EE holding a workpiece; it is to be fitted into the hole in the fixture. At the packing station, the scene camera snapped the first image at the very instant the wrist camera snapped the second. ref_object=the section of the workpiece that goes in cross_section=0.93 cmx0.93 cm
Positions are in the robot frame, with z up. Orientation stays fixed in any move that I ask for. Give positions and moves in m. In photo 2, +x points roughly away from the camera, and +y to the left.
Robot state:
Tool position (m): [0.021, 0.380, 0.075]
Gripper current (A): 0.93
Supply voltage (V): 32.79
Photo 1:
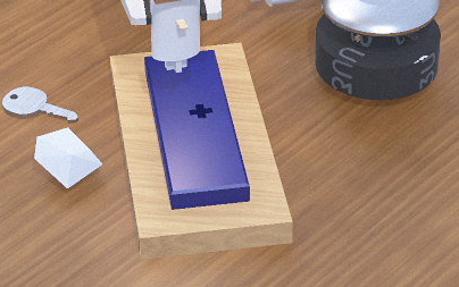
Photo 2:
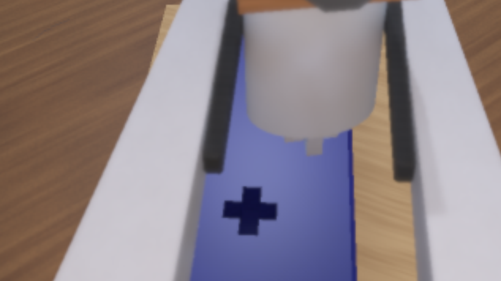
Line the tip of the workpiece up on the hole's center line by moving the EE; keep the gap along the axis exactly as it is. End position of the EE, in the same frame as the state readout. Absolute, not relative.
[0.023, 0.390, 0.075]
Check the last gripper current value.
0.93 A
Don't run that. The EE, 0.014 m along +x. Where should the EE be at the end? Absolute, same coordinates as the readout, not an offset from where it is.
[0.035, 0.380, 0.075]
